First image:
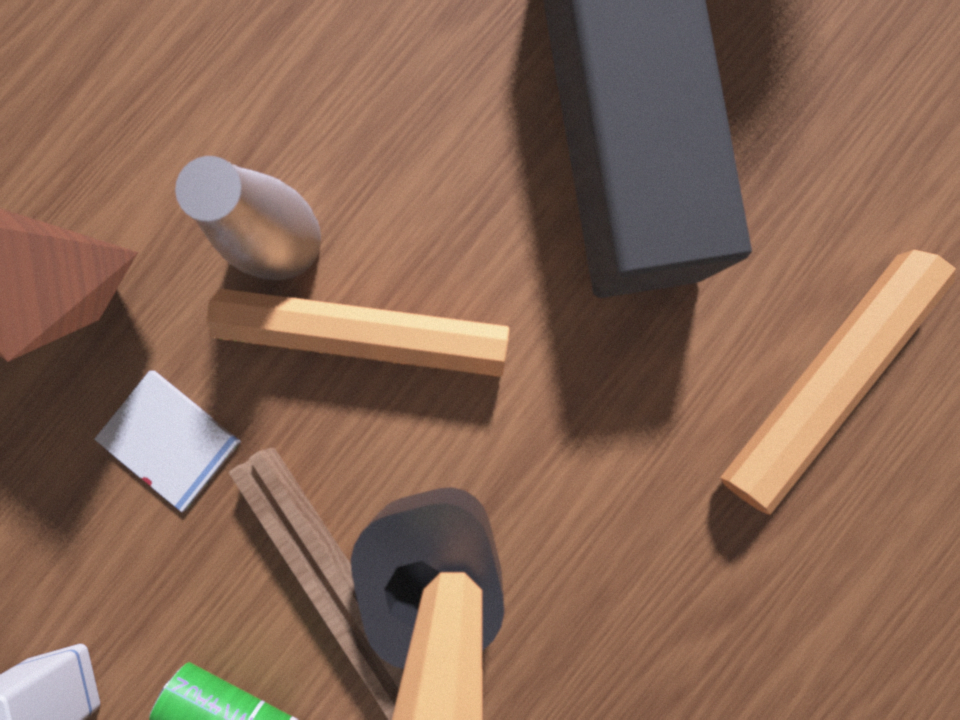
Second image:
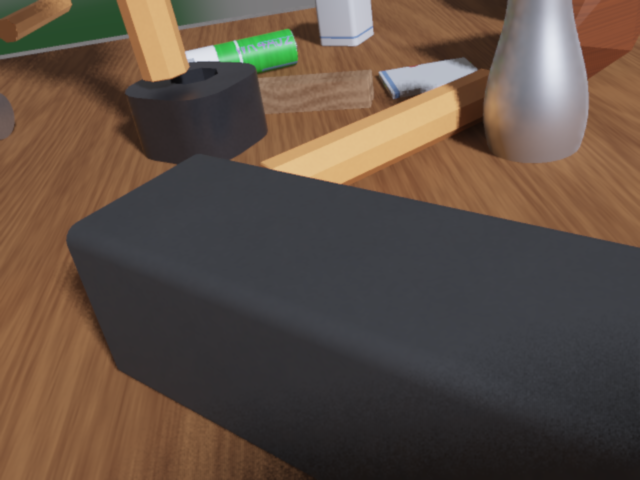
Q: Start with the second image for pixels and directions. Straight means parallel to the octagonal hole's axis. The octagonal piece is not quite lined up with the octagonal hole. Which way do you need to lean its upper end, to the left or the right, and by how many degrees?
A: To the right, 2°
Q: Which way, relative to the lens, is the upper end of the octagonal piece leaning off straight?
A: Away from the lens
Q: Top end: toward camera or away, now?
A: away
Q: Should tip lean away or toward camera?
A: away
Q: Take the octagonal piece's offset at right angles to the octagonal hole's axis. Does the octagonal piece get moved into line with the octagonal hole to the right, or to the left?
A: right
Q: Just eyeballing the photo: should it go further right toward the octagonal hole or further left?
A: It should go further right.
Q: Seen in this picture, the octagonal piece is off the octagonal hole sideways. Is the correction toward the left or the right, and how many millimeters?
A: Toward the right, 7.7 mm
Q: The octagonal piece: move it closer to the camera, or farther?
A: Farther
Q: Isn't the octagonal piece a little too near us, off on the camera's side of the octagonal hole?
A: Yes
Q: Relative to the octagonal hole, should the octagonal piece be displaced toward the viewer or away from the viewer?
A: Away from the viewer
